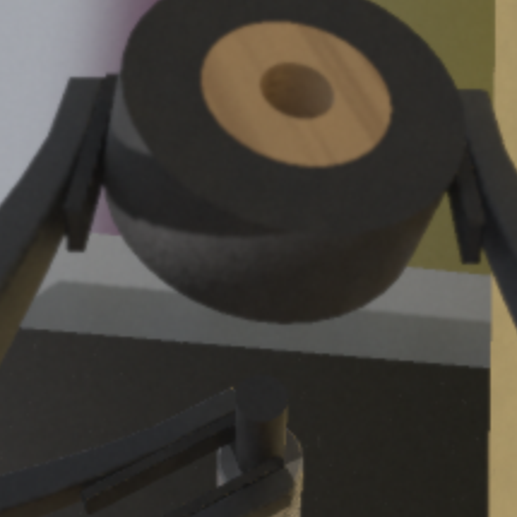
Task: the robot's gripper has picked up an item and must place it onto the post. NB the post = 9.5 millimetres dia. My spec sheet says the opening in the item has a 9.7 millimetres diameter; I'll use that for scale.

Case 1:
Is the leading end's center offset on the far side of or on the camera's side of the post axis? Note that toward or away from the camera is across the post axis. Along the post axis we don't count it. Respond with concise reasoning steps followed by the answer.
Leading end at [264, 187], post at [261, 397]
Gap along the axis ≈ 64.0 mm
Pushed straight on, it lands at [259, 417]
Its miss has a component of 19.8 px towards the camera
Scale that way ≈ 5.06 px/mm
Offset = 19.8 / 5.06 = 3.9 mm
So: Camera's side
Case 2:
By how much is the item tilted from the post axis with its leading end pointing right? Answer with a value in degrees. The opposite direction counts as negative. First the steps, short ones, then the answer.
Leading end at [264, 187]
10 mm back along its center line: [280, 140]
If it were straight, that would be at [265, 138]
The difference has a component of 15.0 px right
At about 7.56 px/mm, that's 15.0 / 7.56 = 2.0 mm
Its back end leans asin(2.0 / 10) = 12° that way, so its leading end points left
So: -12
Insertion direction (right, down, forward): [-0.02, 0.70, 0.72]
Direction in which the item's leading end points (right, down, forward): [-0.22, 0.67, 0.71]
